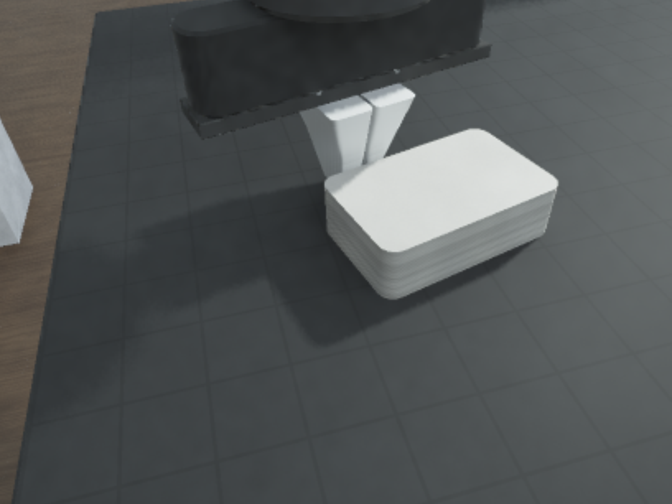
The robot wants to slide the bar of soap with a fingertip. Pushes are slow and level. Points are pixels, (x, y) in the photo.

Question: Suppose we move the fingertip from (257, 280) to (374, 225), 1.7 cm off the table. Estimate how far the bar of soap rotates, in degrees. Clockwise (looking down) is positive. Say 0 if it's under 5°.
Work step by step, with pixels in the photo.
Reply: In the photo, it goes mostly right.
The center of mass is at (437, 206). Projected to the push's height, it's at (438, 194).
The push's line passes through the center of mass.
Pushing right, through the center of mass, slides it with almost no turn.
Answer: 0
